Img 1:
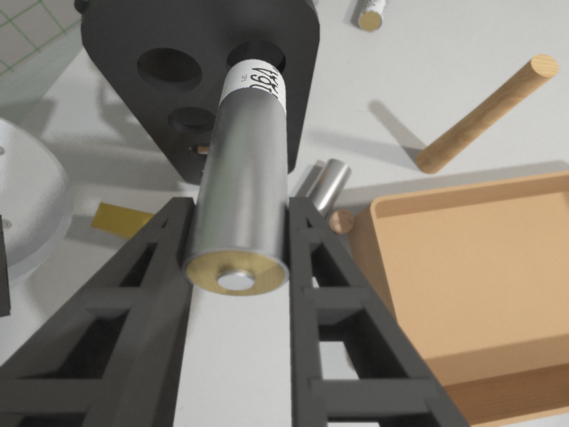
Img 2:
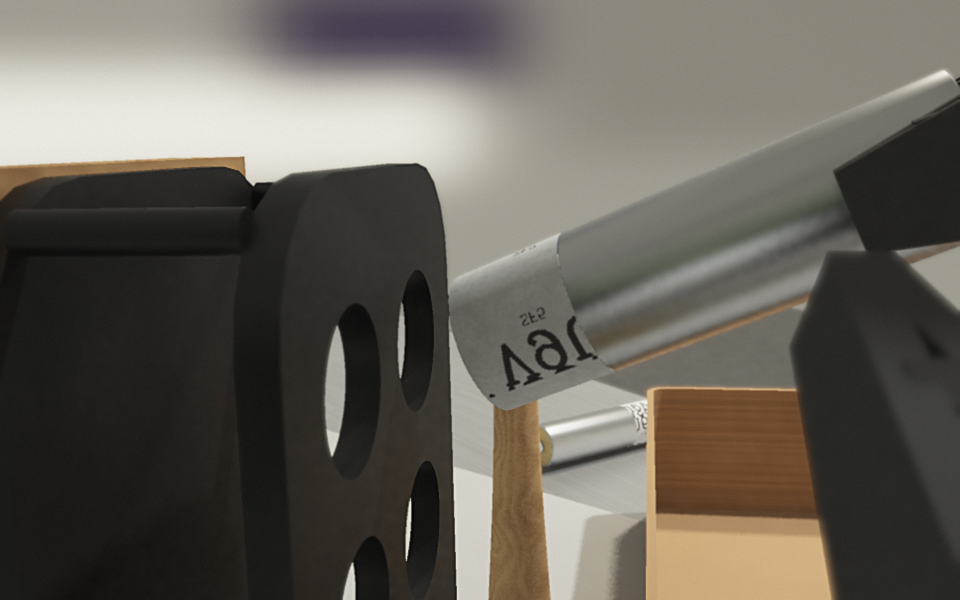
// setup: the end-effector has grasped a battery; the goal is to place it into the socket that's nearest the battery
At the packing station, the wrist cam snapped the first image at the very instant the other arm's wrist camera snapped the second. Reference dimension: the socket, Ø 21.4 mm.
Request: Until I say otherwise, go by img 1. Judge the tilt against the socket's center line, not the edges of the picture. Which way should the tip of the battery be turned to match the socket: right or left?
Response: Left

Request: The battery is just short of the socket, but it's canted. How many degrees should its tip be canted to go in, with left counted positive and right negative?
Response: +6.4°

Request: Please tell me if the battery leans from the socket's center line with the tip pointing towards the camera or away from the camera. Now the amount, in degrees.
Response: 23.4° away

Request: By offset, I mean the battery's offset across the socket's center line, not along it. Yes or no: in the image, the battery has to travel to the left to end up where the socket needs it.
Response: No
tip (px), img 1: [254, 90]
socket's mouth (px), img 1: [256, 65]
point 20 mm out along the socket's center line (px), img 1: [262, 113]
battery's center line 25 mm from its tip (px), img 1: [250, 134]
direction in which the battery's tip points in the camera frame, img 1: [0.00, -0.78, 0.63]
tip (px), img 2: [483, 343]
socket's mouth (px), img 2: [417, 340]
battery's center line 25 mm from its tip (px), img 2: [639, 281]
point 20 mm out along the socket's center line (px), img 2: [549, 342]
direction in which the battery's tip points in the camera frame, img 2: [-0.86, 0.36, 0.35]
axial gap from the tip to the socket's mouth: 10 mm
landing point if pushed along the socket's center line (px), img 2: [414, 342]
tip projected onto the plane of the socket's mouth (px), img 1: [251, 65]
